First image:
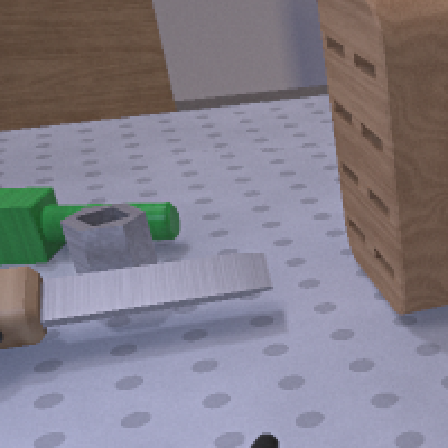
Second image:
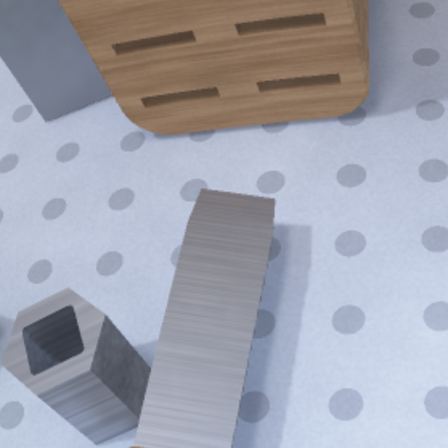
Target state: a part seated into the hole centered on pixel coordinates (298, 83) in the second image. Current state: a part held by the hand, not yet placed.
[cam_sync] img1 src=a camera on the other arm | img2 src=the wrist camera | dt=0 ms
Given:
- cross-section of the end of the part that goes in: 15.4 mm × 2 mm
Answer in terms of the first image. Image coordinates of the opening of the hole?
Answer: (384, 264)
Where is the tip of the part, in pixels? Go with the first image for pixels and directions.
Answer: (268, 270)
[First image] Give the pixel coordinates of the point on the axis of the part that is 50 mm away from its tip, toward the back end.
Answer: (49, 302)
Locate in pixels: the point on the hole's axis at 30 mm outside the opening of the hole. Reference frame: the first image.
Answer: (265, 286)
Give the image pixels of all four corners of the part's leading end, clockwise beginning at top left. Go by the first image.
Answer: (264, 252), (272, 286), (272, 289), (265, 255)
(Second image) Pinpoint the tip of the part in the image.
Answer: (238, 194)
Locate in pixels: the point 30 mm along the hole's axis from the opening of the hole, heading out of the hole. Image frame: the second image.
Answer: (290, 201)
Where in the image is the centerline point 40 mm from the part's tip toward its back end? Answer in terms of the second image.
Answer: (194, 394)
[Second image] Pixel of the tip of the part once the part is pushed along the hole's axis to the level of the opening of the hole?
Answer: (250, 89)
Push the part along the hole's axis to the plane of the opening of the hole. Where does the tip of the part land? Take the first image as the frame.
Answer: (373, 251)
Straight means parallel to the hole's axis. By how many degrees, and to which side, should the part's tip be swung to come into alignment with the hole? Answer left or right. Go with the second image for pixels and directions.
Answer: 5 degrees, left
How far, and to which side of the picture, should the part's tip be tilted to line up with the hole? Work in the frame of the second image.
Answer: 5° to the left
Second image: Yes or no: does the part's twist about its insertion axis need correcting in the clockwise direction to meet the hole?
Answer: No
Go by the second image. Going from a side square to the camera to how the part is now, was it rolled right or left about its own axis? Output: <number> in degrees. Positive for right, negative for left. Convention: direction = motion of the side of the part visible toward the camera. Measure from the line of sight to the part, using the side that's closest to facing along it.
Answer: -8
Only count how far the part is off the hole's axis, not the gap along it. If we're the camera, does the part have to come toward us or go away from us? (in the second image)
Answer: toward us
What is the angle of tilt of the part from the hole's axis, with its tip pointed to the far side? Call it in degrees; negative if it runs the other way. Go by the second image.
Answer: -1
